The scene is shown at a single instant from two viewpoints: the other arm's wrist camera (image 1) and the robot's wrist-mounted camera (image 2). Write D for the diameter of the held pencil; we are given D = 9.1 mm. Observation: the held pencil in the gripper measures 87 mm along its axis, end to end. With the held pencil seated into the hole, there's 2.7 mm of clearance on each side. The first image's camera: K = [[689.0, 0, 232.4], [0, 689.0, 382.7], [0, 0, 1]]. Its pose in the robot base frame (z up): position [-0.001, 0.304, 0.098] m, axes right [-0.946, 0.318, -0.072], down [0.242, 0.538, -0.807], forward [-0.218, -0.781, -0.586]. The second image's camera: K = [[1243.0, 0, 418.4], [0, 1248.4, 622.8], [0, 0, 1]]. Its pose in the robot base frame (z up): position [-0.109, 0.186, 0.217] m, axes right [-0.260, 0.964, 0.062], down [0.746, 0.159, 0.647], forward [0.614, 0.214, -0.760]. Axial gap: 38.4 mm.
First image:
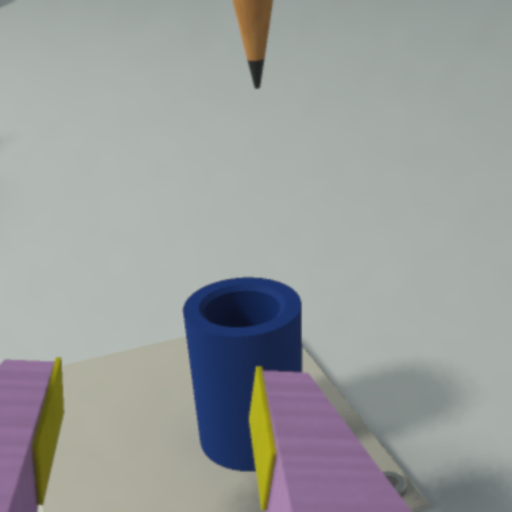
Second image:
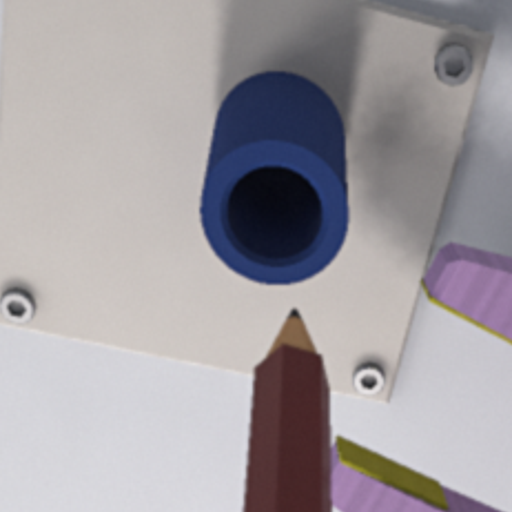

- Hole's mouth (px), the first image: x=241, y=304
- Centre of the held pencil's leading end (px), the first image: x=257, y=88
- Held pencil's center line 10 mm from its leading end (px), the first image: x=253, y=14
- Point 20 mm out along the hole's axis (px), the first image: x=234, y=202
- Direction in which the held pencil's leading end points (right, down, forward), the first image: [0.07, 0.81, 0.59]
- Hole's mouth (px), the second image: x=274, y=215
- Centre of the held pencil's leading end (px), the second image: x=294, y=311
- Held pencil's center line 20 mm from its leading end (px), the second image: x=292, y=392
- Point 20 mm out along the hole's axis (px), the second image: x=271, y=273
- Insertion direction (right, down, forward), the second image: [-0.06, -0.65, 0.76]
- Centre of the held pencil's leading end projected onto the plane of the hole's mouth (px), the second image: x=298, y=193
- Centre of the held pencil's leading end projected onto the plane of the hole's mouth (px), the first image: x=267, y=306
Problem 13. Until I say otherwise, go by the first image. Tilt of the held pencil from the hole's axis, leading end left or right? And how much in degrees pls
0°
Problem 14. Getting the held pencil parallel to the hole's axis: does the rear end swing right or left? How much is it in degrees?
0°
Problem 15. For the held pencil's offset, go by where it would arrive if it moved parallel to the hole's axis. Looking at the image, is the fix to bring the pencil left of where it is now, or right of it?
The fix is to bring it left.
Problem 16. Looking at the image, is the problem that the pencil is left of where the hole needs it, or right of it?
It's right of it.
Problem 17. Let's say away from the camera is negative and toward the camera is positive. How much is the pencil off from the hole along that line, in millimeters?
+1.3 mm
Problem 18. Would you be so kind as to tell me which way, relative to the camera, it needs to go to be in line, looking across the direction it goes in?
Away from the camera
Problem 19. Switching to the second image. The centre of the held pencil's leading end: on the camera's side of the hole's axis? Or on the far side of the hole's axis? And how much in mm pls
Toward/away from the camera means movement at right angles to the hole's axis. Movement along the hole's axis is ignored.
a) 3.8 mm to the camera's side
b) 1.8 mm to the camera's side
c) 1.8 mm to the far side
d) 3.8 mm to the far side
a
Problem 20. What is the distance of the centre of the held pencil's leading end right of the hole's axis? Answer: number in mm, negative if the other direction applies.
3.3
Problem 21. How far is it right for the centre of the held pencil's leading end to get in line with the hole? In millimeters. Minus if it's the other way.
-3.3
